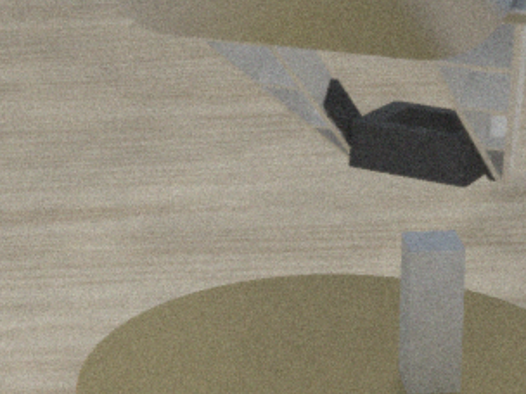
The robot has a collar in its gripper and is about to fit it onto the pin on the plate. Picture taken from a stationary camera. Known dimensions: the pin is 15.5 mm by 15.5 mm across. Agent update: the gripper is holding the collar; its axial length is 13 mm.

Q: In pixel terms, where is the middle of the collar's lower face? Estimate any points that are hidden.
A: (426, 164)
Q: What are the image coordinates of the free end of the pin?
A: (433, 240)
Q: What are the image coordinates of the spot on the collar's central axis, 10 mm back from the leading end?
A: (430, 129)
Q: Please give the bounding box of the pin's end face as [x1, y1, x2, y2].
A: [401, 230, 465, 252]
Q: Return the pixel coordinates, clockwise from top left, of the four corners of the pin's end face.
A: (401, 232), (454, 230), (465, 249), (410, 252)
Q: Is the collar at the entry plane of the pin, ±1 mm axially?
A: No
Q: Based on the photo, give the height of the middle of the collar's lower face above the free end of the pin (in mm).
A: 24.3 mm
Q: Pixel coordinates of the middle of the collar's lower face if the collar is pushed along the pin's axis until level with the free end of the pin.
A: (424, 246)
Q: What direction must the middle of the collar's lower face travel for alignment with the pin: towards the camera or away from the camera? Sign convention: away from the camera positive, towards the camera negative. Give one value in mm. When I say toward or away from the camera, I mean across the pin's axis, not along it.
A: +4.1
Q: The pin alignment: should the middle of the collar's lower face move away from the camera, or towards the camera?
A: Away
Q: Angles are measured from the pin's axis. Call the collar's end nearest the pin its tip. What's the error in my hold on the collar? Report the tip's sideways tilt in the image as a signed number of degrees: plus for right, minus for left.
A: -4°
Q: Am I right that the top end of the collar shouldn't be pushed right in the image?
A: Yes
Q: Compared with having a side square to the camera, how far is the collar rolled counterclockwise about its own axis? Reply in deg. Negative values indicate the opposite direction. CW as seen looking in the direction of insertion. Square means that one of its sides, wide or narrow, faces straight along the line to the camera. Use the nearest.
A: -18
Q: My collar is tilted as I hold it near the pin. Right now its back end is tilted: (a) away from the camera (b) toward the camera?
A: a
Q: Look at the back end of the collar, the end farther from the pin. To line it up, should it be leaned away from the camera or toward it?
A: Toward it
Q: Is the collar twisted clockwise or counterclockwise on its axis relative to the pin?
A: Clockwise
